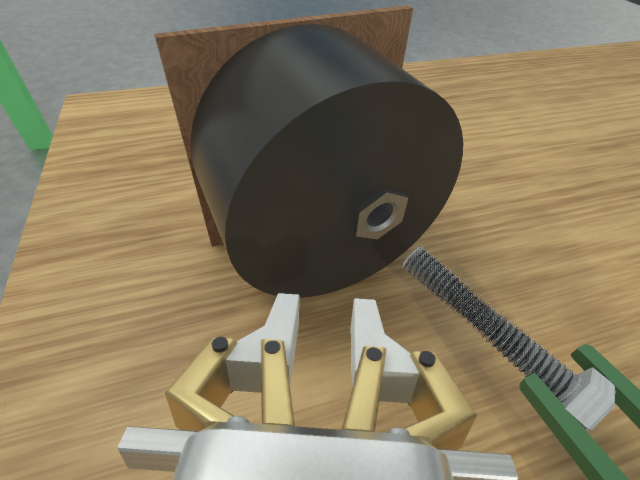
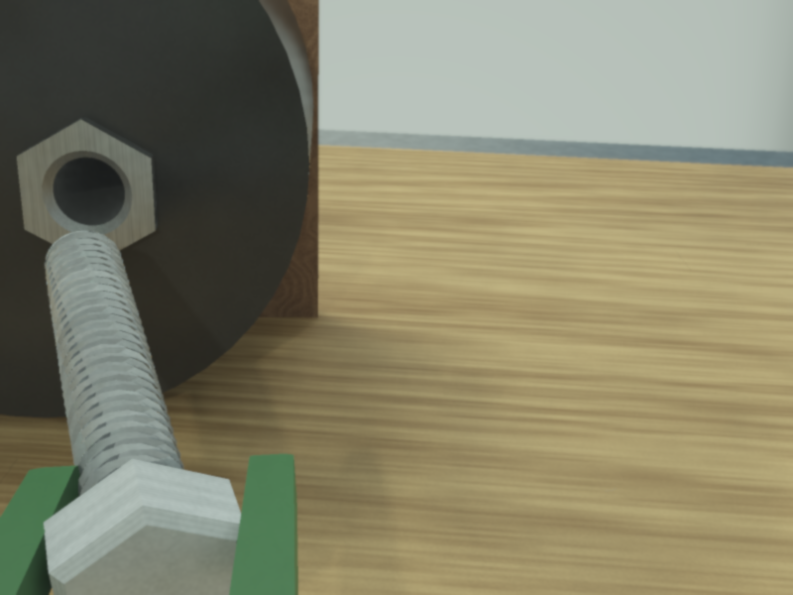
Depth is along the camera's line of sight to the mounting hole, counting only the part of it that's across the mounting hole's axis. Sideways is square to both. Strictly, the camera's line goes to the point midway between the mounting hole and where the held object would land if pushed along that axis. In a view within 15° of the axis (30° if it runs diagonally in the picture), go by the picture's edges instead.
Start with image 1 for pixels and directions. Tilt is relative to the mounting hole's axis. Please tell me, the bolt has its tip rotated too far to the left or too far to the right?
Too far to the left.

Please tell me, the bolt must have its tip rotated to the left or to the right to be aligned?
To the right.

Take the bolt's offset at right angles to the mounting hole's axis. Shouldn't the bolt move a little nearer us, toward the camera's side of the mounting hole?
Yes

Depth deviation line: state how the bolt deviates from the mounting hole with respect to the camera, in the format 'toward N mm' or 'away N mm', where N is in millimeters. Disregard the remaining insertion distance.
away 9 mm

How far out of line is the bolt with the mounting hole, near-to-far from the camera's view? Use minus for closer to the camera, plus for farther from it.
+9 mm

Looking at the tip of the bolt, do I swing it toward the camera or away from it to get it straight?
Away

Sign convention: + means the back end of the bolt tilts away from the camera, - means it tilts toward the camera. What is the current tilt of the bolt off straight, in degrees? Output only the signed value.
+16
